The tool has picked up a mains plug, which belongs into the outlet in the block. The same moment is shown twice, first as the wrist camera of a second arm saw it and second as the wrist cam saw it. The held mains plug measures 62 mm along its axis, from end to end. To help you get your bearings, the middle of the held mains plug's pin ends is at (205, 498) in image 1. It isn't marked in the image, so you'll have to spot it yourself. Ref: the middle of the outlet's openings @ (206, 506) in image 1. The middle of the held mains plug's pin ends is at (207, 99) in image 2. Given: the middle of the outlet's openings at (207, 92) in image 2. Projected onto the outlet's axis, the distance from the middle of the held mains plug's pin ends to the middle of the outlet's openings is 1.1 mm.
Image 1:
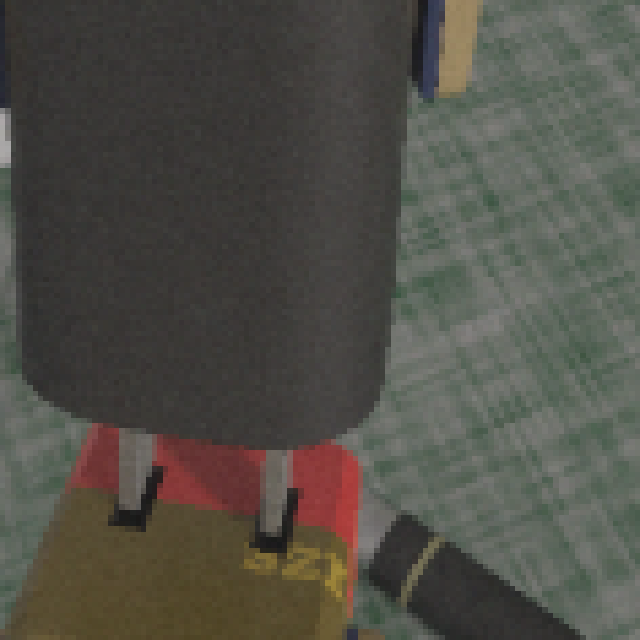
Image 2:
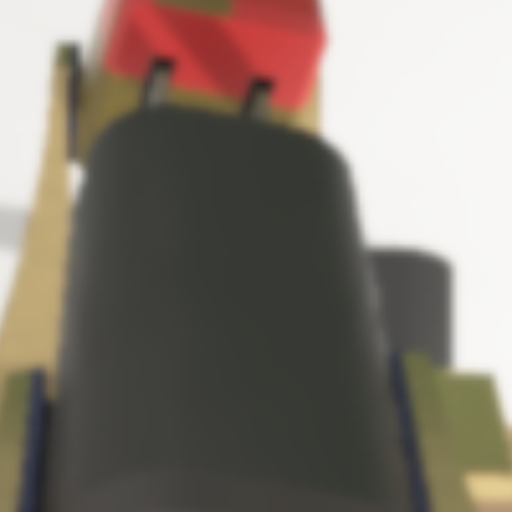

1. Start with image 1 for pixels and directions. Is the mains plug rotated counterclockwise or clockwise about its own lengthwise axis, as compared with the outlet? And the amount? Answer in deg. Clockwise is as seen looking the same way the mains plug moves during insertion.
0°
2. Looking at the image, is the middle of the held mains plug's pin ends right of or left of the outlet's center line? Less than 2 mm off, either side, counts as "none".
none
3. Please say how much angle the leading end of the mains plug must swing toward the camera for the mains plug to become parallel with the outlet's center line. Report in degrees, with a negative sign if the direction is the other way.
0
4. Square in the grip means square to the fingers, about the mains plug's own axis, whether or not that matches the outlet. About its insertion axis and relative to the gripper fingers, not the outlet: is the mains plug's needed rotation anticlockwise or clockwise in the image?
anticlockwise
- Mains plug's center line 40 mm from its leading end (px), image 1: (213, 100)
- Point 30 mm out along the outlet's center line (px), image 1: (211, 219)
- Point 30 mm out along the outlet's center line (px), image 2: (215, 284)
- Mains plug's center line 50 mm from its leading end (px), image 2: (222, 475)
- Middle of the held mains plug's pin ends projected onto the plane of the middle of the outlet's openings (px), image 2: (207, 93)
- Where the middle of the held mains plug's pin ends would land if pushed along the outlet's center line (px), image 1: (205, 508)
